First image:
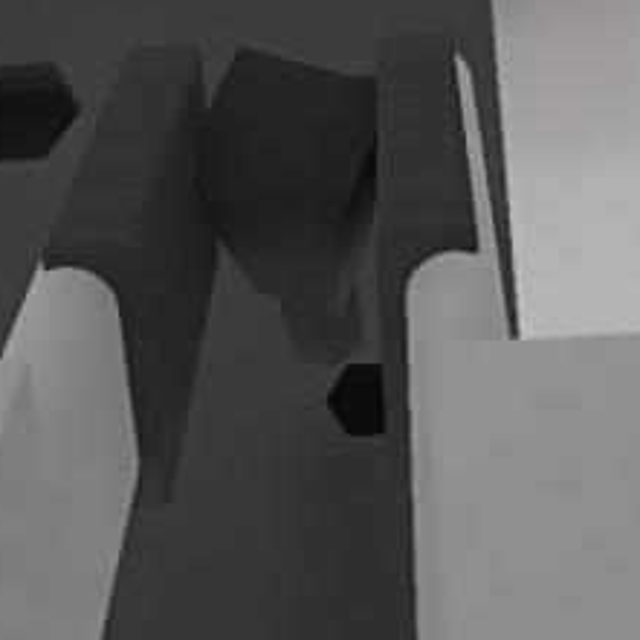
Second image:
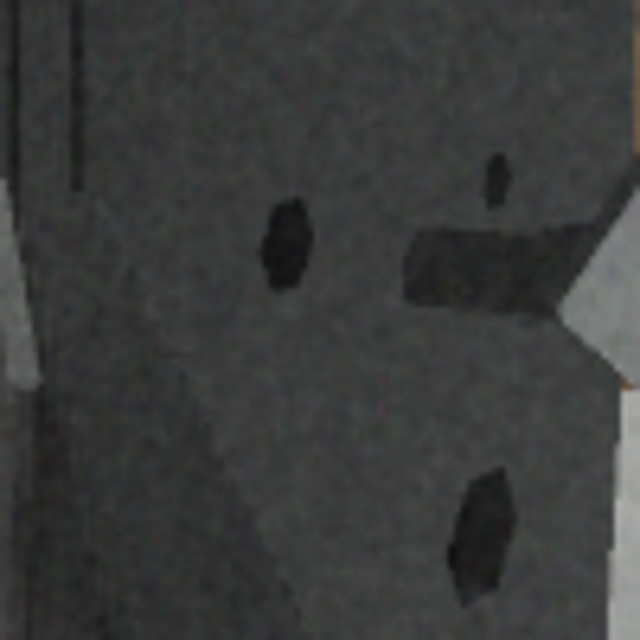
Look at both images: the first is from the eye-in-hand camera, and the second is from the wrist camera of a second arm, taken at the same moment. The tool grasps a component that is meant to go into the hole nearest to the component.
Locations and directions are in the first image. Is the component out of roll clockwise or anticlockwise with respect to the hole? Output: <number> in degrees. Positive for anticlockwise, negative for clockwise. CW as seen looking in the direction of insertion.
-22

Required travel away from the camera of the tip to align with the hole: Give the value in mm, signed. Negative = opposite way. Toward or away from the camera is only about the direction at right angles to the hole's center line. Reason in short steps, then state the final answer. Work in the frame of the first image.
The first image: tip at [326, 332], hole at [370, 399]
The second image: tip at [421, 270], hole at [287, 245]
Let g be the gap along the axis, d the offset away from the first image's camera, and s the offset to the right in the first image
s ≈ -3.6 mm
In the first image it looks 7.0 mm out along the axis: 0.44 g + 0.9 d + 0.02 s = 7.0
In the second image it looks 12.5 mm out along the axis: 0.85 g + 0.17 d - 0.5 s = 12.5
Solving: g = 12.2 mm, d = 1.9 mm
So: -1.9

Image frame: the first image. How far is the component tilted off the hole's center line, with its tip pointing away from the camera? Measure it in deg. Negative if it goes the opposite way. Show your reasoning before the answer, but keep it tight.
If it were straight, the component would be seen about 29° from end-on
It's seen about 26° from end-on
Its tail end leans 29 - 26 = 3° nearer to the camera, so its tip points further from the camera
So: 3

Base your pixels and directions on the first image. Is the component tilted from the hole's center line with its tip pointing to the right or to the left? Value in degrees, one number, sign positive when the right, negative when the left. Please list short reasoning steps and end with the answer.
Tip at [326, 332]
30 mm back along its center line: [294, 176]
If it were straight, that would be at [302, 161]
The difference has a component of 9.0 px to the left
At about 11.99 px/mm, that's 9.0 / 11.99 = 0.8 mm
Its tail end leans asin(0.8 / 30) = 2° that way, so its tip points to the right
So: 2
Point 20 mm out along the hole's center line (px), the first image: [361, 305]
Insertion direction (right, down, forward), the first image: [0.03, 0.57, 0.82]
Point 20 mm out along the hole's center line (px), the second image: [477, 270]
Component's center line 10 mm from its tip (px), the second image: [519, 277]
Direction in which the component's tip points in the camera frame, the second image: [-0.74, 0.00, 0.67]
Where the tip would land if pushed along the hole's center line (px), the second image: [308, 255]
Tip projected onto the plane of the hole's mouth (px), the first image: [334, 387]
